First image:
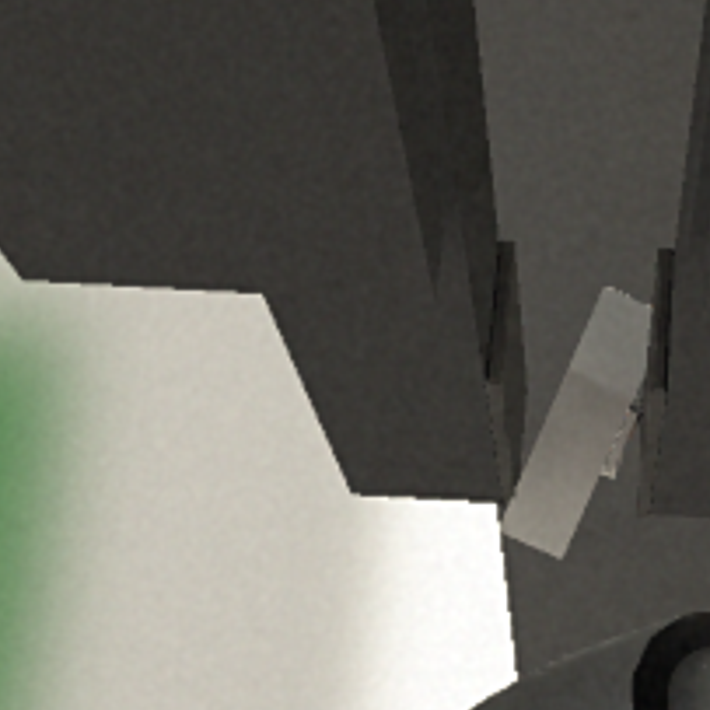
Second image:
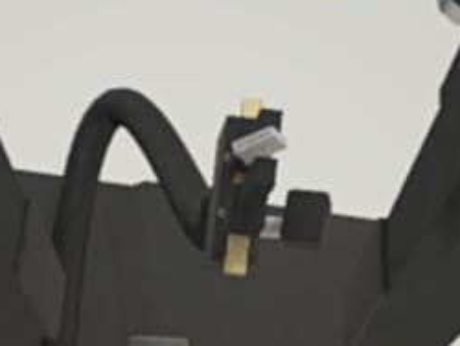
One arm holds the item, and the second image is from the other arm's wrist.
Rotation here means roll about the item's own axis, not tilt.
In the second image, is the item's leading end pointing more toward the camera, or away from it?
Toward
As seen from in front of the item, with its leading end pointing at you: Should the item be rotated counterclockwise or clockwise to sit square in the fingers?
Clockwise
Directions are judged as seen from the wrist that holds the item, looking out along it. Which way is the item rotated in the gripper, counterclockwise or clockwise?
Clockwise
